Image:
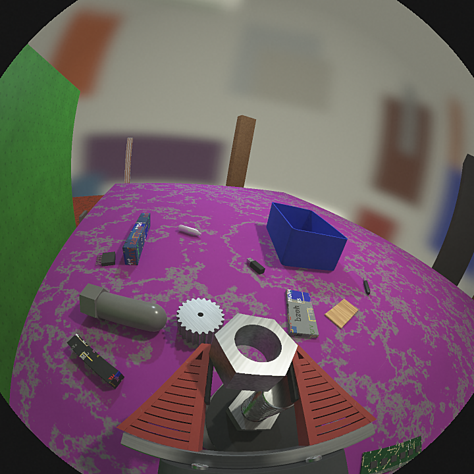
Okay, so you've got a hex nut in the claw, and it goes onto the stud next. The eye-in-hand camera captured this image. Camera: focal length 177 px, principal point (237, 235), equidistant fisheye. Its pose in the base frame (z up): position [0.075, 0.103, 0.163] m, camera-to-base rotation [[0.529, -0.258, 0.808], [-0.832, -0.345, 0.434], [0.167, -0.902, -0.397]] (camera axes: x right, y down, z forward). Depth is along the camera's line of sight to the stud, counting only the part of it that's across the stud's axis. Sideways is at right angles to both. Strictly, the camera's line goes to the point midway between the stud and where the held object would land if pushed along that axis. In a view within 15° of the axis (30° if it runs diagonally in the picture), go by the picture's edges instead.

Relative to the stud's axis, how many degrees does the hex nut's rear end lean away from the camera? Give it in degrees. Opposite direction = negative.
7

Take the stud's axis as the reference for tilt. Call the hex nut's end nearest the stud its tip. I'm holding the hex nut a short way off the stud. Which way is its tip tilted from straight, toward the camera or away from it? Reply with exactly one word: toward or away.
toward

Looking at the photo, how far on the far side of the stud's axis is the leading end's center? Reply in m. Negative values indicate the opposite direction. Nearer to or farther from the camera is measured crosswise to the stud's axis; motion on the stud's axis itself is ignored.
0.001

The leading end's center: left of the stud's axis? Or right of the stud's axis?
Left

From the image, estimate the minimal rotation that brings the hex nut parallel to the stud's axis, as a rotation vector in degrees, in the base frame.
[-2, -7, 0]

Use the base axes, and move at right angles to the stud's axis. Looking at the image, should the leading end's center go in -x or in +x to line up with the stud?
-x

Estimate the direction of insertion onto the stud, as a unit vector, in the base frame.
[0.00, 0.00, -1.00]

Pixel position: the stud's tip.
(282, 390)

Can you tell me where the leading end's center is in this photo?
(246, 361)

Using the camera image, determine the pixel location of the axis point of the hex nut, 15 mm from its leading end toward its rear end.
(257, 344)

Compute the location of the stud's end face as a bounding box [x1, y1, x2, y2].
[263, 375, 299, 407]

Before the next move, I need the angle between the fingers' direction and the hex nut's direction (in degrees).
96°

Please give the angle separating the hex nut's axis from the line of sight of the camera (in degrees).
35°

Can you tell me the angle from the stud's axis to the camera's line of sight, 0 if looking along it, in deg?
27°

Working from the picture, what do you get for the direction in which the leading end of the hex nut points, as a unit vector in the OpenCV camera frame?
[-0.26, 0.92, 0.30]

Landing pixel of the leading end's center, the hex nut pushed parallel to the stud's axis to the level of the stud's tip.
(245, 364)
